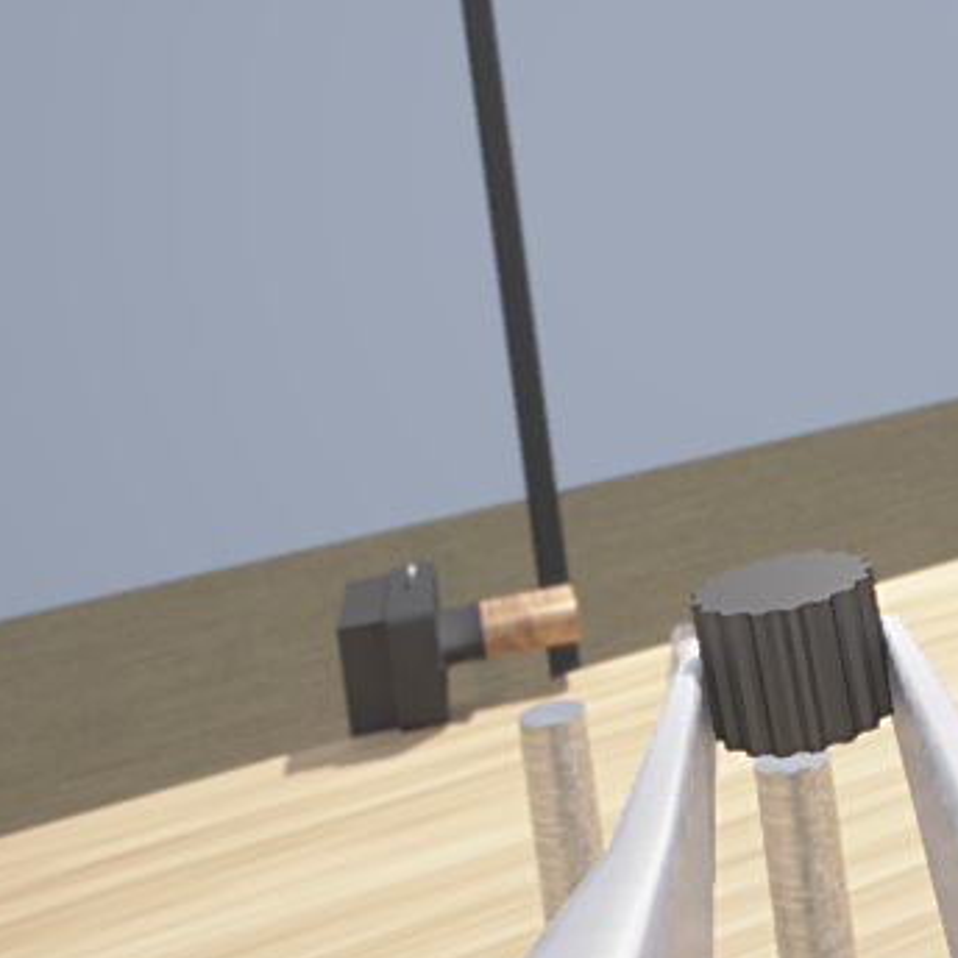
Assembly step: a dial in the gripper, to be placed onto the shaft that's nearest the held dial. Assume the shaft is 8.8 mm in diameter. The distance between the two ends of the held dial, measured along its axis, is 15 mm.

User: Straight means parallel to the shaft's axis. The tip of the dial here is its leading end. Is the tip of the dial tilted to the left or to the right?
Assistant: The tip is tilted to the right.

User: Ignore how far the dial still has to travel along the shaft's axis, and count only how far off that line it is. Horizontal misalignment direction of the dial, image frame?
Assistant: right

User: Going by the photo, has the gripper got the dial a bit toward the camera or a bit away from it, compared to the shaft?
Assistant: A bit toward the camera, 6 mm.

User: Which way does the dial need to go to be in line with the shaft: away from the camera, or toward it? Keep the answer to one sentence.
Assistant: It needs to go away from the camera.
